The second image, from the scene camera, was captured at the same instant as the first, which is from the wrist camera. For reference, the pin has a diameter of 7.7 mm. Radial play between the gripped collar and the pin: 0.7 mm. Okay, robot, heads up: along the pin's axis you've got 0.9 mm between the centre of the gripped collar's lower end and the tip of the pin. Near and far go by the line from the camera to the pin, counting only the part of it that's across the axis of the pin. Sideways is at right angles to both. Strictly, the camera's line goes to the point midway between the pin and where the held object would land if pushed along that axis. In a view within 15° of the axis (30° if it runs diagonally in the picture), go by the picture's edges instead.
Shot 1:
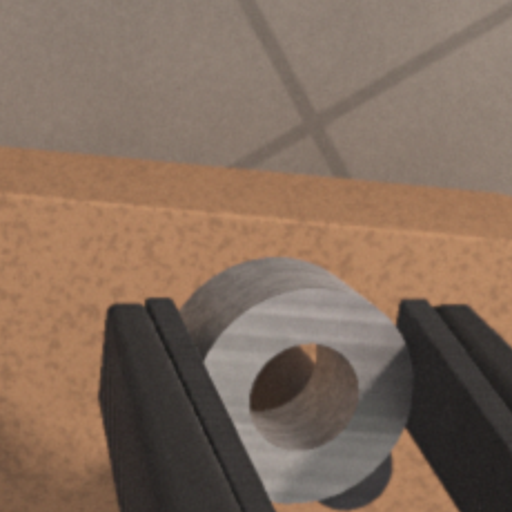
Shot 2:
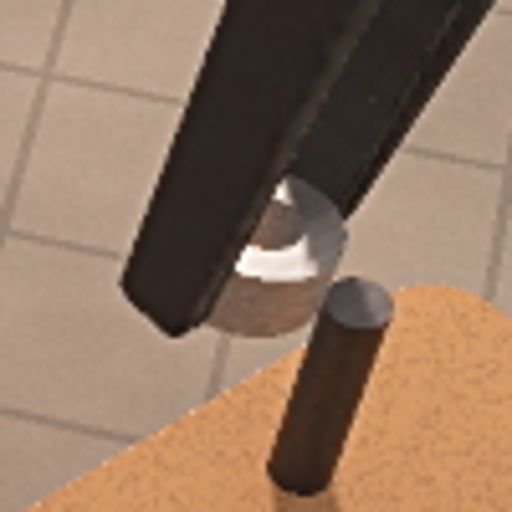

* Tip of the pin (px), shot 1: [348, 469]
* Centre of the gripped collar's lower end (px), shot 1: [264, 360]
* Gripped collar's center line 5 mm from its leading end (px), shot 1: [285, 380]
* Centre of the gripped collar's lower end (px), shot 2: [240, 282]
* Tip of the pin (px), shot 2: [358, 302]
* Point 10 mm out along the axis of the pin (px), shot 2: [380, 239]
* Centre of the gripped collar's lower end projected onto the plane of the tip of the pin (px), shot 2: [238, 287]
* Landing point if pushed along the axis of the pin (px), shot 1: [261, 356]

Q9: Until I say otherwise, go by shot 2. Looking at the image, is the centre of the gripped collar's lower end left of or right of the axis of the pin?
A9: Left

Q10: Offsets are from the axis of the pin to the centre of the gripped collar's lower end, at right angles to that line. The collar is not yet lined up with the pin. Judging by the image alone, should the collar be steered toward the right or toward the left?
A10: Toward the right

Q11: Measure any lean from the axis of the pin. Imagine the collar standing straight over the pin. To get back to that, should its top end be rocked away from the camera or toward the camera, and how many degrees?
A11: Toward the camera, 4 degrees.

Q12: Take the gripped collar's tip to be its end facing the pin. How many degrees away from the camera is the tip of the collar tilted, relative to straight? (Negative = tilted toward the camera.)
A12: -4°

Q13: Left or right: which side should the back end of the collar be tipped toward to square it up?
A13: Left

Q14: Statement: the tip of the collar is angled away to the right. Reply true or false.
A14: false
